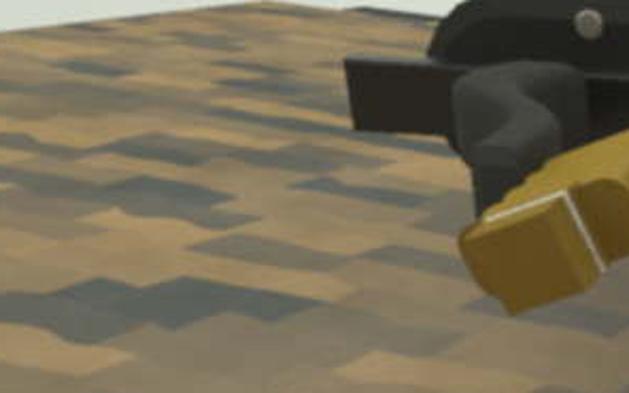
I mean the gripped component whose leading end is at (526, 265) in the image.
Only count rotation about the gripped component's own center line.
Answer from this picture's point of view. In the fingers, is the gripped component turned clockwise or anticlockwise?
anticlockwise
